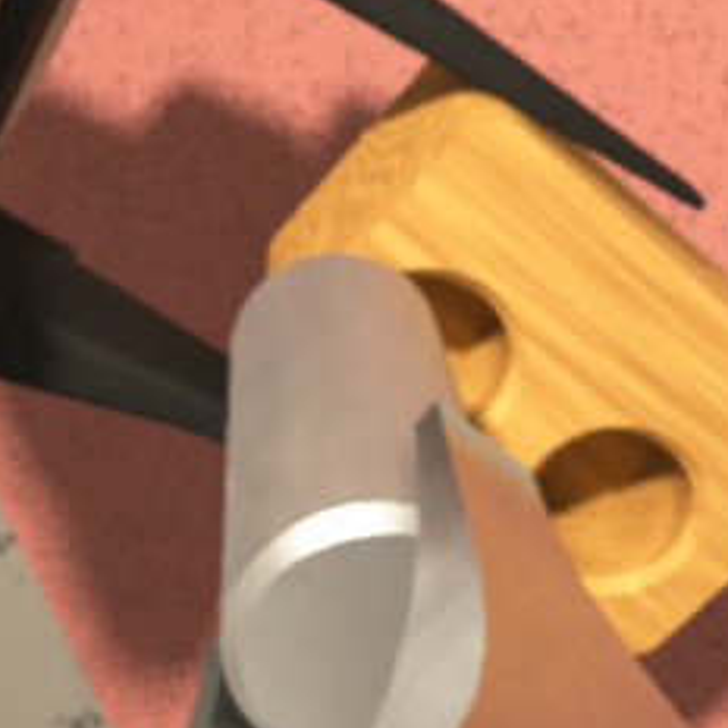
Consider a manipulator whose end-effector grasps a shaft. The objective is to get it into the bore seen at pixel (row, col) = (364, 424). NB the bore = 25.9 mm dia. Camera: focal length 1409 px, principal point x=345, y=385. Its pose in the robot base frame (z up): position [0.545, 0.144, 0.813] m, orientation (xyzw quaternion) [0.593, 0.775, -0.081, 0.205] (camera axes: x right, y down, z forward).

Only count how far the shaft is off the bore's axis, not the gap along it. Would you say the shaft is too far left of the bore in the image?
Yes
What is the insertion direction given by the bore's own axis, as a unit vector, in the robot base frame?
[-0.19, -0.48, -0.86]
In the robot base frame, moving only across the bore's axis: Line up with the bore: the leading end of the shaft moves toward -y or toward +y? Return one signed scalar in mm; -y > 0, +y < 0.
-13.5
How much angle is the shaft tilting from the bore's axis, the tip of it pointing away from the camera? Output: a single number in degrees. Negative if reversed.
1
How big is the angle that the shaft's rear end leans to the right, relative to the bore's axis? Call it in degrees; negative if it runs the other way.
2
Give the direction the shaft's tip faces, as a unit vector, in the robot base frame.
[-0.16, -0.50, -0.85]
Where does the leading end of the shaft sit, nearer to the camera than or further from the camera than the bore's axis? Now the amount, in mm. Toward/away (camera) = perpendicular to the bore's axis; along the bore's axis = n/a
nearer, 17.3 mm
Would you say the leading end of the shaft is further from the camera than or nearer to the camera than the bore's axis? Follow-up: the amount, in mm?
nearer, 17.3 mm
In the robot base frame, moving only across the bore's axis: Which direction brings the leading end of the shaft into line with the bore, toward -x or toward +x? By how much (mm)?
+x, 12.0 mm
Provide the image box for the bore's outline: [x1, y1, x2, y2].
[335, 281, 512, 444]
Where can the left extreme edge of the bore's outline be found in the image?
x=336, y=376
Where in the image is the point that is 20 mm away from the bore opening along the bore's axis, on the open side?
x=436, y=425
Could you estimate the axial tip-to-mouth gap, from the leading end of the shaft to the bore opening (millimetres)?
30.1 mm
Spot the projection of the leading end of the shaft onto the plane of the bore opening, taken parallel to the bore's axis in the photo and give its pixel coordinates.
x=330, y=264
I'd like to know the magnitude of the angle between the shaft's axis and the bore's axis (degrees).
2°
